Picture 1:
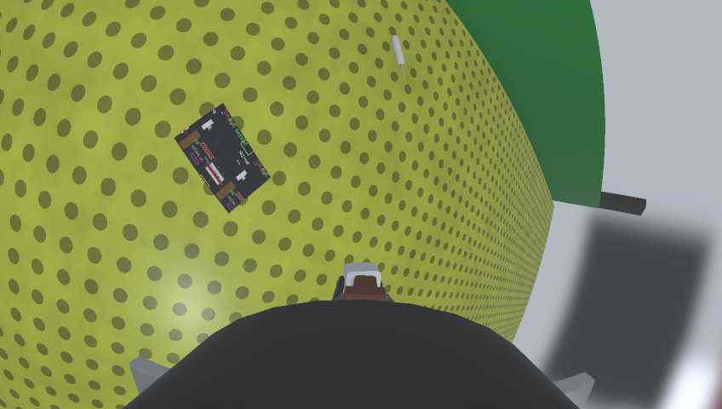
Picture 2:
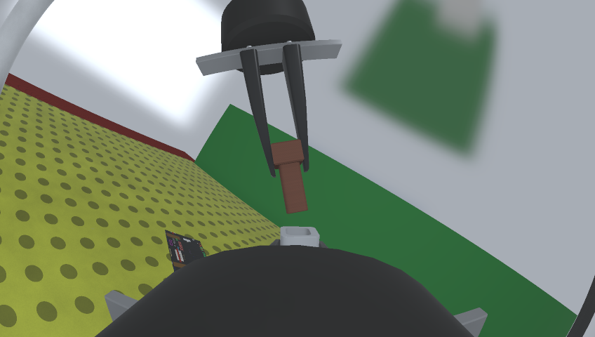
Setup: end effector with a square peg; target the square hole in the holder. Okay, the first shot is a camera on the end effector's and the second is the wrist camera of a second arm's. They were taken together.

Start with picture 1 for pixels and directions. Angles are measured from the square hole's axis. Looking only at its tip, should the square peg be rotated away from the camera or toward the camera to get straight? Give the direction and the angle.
Toward the camera, 14°
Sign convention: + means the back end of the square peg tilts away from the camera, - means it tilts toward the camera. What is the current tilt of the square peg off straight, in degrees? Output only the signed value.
-14
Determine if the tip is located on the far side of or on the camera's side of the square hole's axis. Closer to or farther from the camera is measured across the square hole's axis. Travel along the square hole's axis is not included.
camera's side
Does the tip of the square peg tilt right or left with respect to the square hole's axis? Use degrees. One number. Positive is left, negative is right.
-7
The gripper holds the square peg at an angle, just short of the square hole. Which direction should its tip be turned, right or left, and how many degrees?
Left, 7 degrees
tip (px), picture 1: (365, 285)
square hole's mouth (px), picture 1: (362, 286)
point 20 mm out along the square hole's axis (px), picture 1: (367, 299)
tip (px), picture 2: (297, 211)
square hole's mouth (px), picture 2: (297, 231)
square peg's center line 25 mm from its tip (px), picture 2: (290, 177)
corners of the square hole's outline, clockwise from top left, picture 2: (285, 227), (308, 228), (311, 235), (286, 235)
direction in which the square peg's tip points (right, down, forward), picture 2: [0.18, 0.97, -0.13]
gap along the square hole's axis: 12.6 mm
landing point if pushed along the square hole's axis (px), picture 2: (296, 228)
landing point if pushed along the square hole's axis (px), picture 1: (361, 277)
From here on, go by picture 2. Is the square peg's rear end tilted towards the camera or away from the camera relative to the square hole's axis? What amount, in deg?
9° away
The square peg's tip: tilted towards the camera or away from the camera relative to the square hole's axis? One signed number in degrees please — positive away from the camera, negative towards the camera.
-9
